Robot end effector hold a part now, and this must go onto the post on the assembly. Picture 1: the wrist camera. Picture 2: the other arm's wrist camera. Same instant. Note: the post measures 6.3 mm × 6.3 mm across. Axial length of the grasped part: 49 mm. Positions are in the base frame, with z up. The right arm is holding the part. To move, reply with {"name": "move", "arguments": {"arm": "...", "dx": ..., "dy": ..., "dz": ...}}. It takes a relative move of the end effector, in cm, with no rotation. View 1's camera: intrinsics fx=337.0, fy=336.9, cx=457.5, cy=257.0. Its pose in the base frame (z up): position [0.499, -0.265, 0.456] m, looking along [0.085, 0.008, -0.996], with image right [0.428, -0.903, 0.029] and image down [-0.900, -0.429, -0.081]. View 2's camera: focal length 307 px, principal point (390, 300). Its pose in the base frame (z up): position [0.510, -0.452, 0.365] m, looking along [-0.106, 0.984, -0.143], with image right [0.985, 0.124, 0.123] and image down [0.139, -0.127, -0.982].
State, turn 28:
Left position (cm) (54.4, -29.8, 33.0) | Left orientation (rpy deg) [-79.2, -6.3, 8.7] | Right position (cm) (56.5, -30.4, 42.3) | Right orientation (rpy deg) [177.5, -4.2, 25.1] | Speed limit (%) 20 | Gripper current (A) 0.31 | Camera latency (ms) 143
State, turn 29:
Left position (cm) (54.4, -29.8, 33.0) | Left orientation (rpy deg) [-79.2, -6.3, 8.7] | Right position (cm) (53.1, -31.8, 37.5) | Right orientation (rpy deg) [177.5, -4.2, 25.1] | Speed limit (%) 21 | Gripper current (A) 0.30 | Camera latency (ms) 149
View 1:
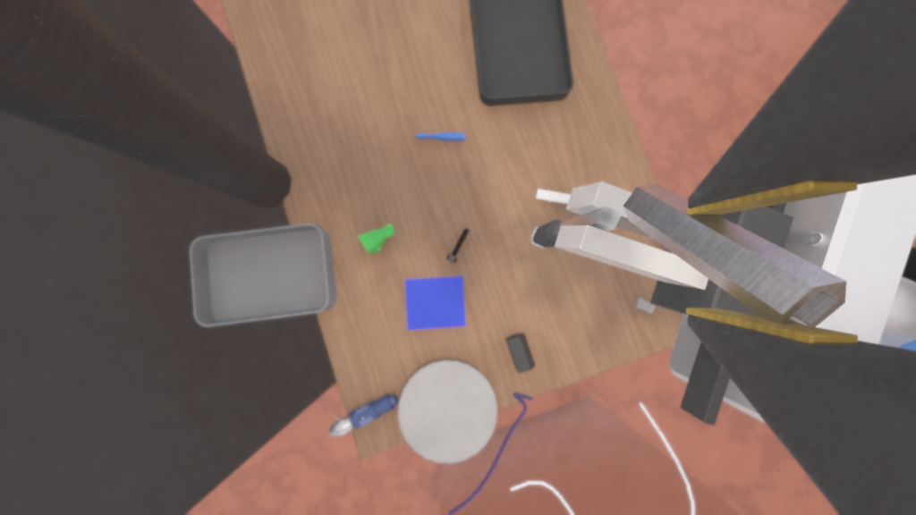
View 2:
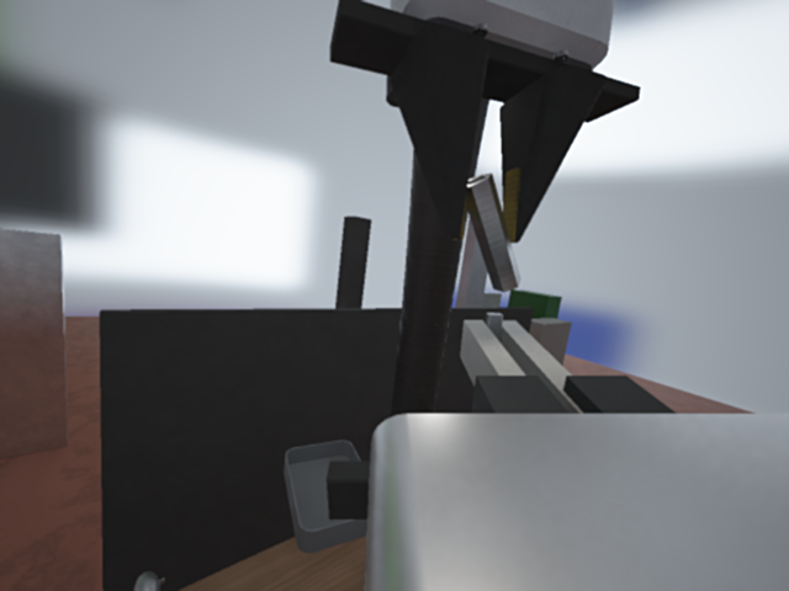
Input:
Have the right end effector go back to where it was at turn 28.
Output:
{"name": "move", "arguments": {"arm": "right", "dx": 3.4, "dy": 1.4, "dz": 4.8}}

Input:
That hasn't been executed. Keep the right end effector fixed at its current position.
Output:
{"name": "move", "arguments": {"arm": "right", "dx": 0.0, "dy": 0.0, "dz": 0.0}}

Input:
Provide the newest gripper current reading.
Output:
0.30 A
